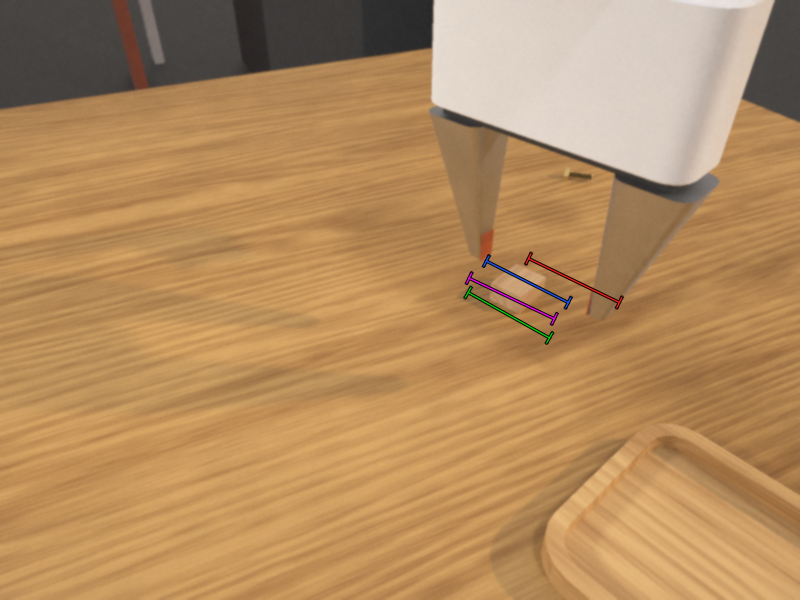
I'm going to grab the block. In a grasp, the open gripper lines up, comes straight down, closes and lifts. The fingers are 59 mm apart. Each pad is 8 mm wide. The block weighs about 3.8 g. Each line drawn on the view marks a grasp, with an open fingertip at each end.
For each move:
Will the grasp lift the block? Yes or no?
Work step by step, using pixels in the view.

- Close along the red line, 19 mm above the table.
Open fingertips: (528, 258) and (619, 302)
Way in: clear.
Between the pads: nothing. They close 8 mm short of it.
Answer: No
